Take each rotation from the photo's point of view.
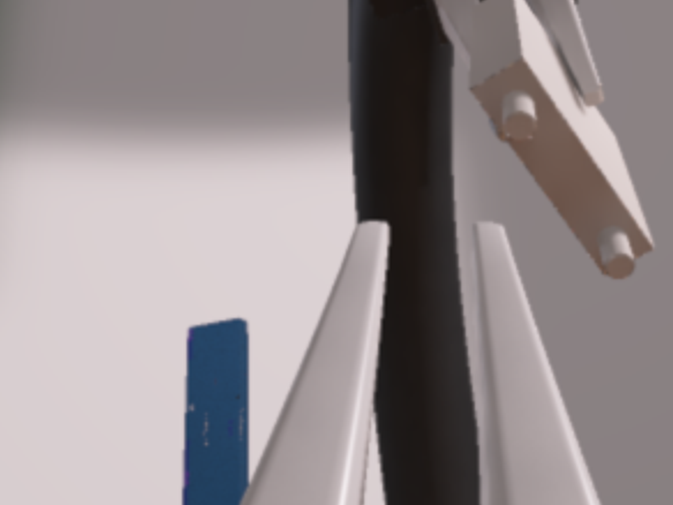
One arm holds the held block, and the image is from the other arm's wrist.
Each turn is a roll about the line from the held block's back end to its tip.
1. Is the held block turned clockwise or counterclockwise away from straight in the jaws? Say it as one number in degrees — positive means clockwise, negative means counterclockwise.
-18
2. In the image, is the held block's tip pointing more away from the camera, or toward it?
Toward
